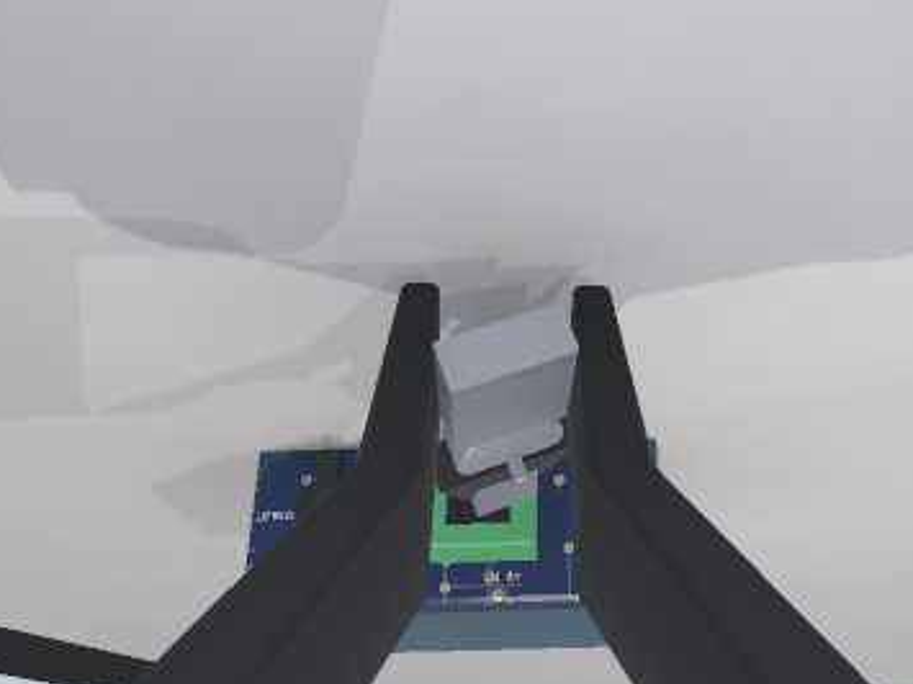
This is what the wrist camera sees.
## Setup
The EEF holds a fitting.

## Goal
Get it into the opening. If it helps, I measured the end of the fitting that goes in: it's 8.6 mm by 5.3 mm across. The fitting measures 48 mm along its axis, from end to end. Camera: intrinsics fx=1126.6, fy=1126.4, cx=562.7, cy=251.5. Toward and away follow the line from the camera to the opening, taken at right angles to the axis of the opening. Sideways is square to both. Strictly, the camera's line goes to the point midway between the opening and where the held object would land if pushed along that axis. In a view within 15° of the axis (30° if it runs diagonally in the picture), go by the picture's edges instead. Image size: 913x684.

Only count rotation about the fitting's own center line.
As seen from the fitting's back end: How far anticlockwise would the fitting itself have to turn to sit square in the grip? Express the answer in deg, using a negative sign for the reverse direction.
-20.4
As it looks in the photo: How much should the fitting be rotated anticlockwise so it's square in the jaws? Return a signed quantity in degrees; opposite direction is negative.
-20.4
